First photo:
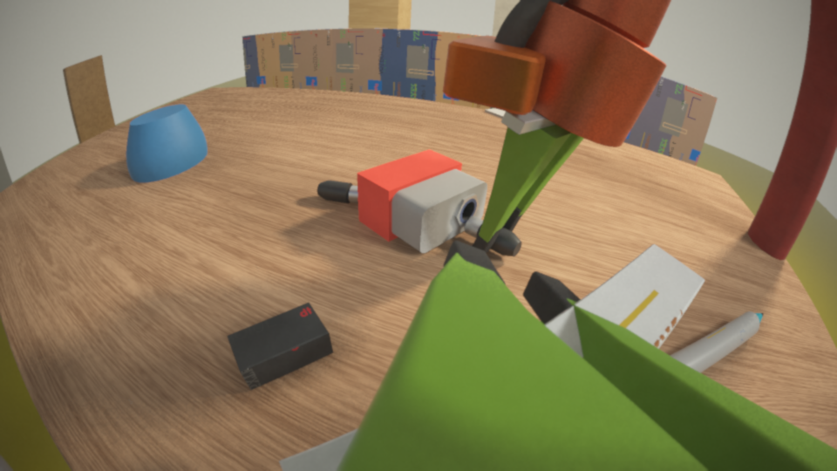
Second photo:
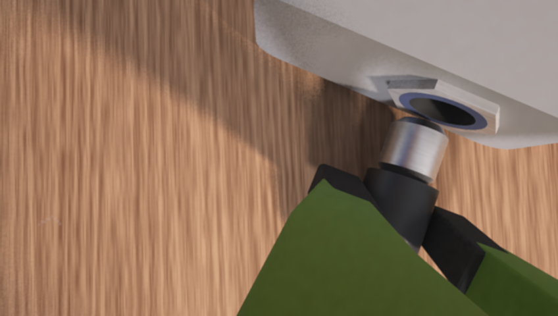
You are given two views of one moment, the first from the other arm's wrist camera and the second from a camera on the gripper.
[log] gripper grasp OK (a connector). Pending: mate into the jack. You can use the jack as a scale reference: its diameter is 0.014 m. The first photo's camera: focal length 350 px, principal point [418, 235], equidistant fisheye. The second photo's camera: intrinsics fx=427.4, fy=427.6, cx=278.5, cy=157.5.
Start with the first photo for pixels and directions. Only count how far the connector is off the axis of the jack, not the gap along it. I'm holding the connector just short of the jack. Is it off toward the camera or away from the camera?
It's off away from the camera.
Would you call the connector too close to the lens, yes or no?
No
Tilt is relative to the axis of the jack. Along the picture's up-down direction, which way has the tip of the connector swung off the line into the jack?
Downward
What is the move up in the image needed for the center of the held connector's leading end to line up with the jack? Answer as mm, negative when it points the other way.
7.8
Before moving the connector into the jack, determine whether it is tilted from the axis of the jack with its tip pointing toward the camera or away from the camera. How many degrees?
toward, 2°
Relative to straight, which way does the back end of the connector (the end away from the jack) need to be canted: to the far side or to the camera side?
Camera side
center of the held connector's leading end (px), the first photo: [468, 223]
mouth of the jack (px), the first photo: [468, 210]
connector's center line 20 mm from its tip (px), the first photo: [491, 235]
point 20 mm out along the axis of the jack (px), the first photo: [491, 223]
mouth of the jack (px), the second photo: [441, 111]
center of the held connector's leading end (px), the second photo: [422, 124]
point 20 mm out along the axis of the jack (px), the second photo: [406, 199]
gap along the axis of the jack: 1.4 mm
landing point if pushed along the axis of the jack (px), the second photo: [424, 118]
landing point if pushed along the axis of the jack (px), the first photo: [466, 222]
